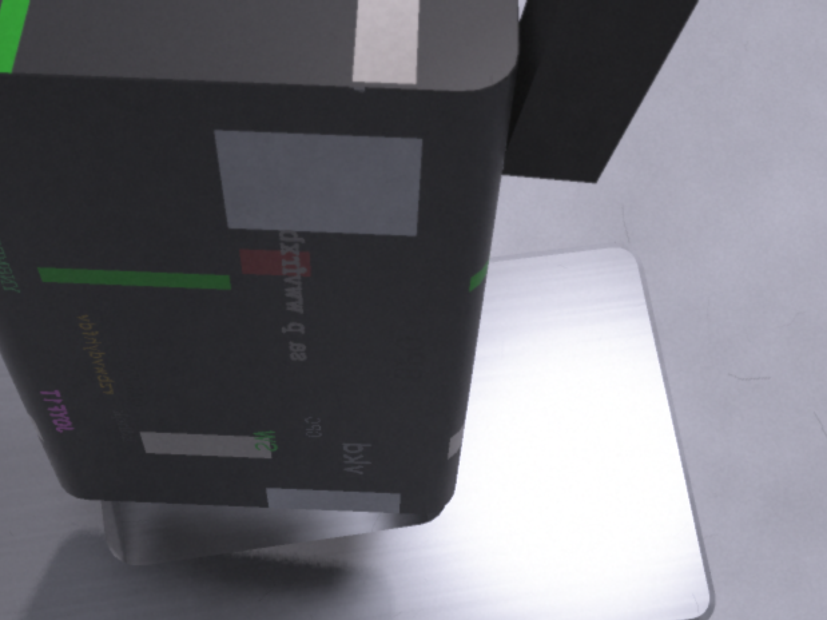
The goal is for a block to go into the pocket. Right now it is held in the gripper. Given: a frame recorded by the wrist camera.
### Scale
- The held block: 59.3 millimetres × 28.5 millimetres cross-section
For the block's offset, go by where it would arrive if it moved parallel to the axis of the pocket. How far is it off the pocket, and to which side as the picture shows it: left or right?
1.3 mm to the left
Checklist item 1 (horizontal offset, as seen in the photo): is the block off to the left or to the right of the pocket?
Left
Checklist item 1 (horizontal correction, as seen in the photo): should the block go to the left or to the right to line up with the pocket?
Right
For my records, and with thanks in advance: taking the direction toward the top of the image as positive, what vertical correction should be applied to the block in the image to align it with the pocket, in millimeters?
+1.6 mm
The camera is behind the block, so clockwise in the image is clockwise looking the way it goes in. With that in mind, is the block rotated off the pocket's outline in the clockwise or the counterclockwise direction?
It's rotated off in the clockwise direction.
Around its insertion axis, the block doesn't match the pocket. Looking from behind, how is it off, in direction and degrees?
Clockwise by 12°
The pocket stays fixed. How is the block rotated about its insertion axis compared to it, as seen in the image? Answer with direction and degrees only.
clockwise 12 degrees
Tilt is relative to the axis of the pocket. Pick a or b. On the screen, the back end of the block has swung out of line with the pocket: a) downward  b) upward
b
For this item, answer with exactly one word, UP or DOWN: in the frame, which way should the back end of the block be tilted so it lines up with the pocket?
DOWN
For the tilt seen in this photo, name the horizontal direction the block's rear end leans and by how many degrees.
Left, 4°
